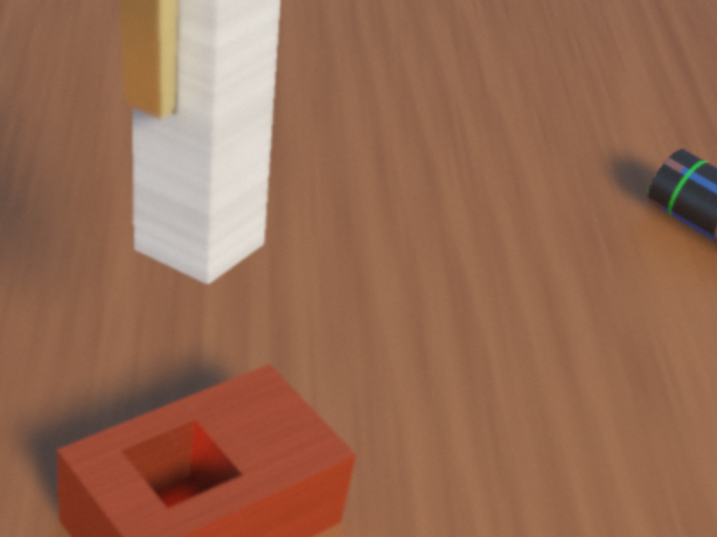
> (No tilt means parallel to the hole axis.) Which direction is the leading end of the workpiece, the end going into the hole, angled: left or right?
right
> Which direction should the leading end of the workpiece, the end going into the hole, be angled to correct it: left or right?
left
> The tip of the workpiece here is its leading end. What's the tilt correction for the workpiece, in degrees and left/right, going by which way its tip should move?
3° left
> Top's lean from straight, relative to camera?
4° away from the camera.
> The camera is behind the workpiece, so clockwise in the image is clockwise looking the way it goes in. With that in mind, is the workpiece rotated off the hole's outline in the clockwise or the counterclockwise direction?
It's rotated off in the counterclockwise direction.
